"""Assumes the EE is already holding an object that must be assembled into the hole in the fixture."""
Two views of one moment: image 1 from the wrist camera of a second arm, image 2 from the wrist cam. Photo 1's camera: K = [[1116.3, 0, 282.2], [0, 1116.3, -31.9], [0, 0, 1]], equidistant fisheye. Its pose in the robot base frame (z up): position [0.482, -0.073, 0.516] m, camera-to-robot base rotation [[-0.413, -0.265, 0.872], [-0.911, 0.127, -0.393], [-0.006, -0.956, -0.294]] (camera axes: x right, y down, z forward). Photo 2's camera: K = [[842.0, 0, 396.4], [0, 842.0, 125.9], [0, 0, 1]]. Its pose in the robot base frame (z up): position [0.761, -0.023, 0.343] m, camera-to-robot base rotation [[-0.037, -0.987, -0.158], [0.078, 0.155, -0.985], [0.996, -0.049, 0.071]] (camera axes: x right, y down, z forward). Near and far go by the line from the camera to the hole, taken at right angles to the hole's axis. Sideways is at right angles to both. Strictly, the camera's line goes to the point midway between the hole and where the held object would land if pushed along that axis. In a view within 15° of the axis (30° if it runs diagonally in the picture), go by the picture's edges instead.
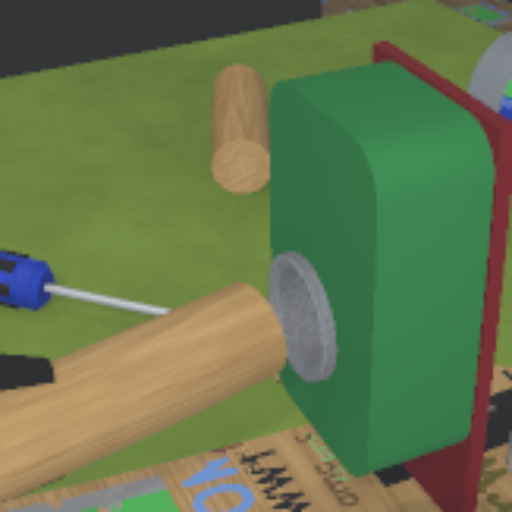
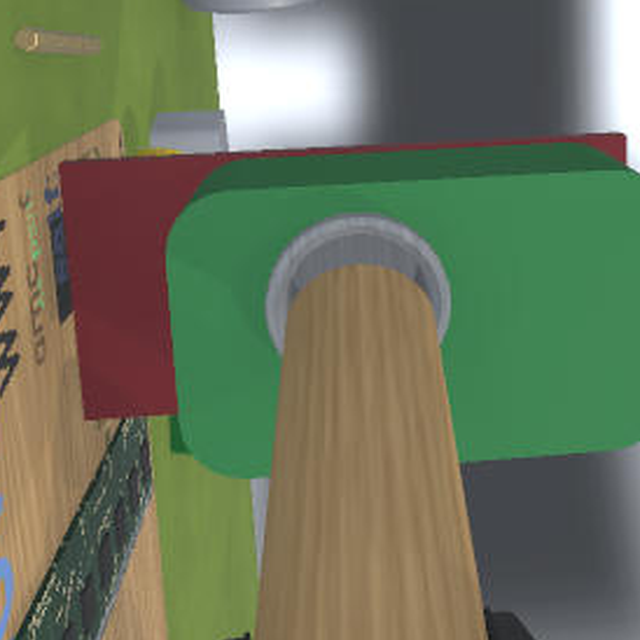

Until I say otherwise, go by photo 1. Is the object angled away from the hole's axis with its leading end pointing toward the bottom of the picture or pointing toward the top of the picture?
up
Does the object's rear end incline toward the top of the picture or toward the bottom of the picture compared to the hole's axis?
down
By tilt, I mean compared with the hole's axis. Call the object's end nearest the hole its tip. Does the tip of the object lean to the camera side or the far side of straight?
It leans to the far side, by 11°.
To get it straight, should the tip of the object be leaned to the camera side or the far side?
Lean it 11° to the camera side.
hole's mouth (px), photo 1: (294, 319)
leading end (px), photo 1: (255, 328)
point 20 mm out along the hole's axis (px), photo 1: (222, 337)
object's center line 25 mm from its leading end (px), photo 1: (174, 365)
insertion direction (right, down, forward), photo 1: [0.91, -0.13, 0.39]
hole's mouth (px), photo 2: (358, 307)
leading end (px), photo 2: (360, 327)
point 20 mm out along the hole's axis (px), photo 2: (362, 352)
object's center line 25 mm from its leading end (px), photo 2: (364, 431)
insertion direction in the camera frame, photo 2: [-0.08, -0.16, 0.98]
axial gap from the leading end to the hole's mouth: 10.9 mm
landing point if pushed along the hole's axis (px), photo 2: (358, 305)
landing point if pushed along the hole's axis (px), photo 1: (293, 318)
